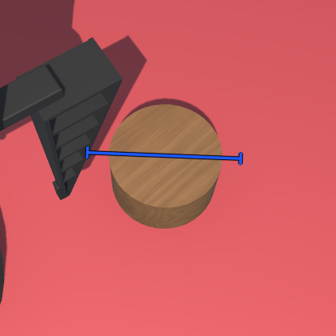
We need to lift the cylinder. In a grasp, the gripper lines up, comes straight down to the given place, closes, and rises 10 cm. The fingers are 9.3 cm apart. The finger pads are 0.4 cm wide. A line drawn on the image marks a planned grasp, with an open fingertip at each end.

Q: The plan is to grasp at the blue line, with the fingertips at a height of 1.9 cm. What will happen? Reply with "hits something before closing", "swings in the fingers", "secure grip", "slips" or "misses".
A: secure grip
